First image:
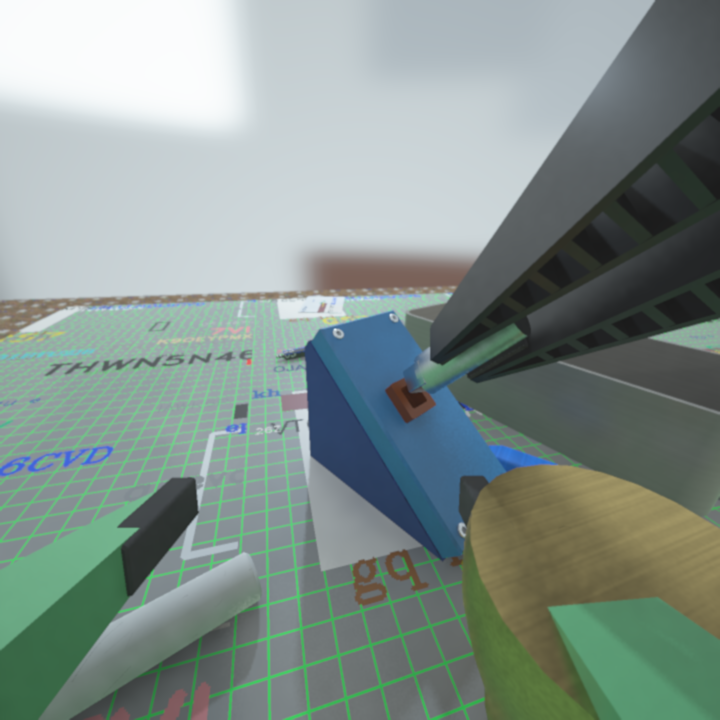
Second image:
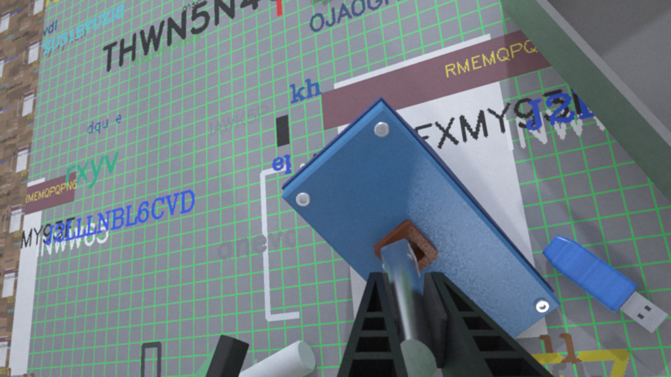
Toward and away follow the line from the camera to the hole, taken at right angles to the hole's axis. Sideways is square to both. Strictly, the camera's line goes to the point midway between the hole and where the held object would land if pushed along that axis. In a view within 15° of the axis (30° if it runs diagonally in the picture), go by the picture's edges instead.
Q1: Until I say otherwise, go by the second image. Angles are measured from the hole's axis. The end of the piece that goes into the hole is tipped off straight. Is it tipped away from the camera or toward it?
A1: toward
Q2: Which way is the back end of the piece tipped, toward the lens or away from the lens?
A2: Away from the lens
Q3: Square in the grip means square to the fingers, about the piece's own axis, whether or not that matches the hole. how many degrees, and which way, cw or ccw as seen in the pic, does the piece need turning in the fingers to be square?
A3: 27° cw
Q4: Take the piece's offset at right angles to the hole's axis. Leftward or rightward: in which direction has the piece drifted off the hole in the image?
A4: Leftward
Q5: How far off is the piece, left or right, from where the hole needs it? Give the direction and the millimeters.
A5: 2.6 mm left
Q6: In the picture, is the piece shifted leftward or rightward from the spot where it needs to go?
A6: It's shifted leftward.
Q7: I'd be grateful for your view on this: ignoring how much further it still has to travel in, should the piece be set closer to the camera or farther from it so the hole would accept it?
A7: farther
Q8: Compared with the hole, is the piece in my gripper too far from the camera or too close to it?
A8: It's too close to the camera.
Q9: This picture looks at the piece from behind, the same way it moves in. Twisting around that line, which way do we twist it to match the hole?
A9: Counterclockwise.
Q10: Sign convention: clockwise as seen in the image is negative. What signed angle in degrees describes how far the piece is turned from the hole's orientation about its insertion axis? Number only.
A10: -17
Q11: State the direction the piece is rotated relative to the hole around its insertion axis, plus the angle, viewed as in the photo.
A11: clockwise, 17°
